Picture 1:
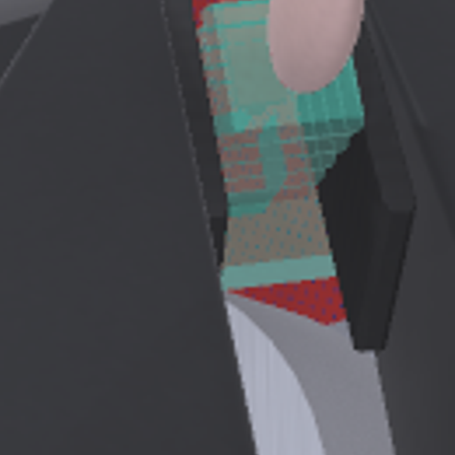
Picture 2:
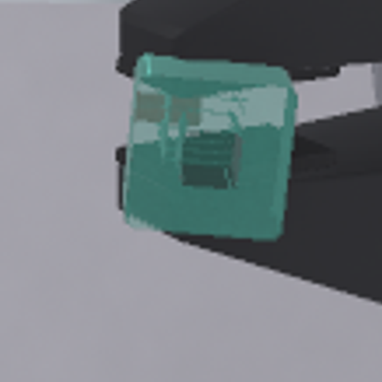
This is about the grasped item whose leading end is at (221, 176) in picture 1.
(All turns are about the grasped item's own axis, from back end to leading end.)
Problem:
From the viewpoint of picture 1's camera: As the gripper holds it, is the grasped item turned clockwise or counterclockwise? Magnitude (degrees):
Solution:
5° counterclockwise
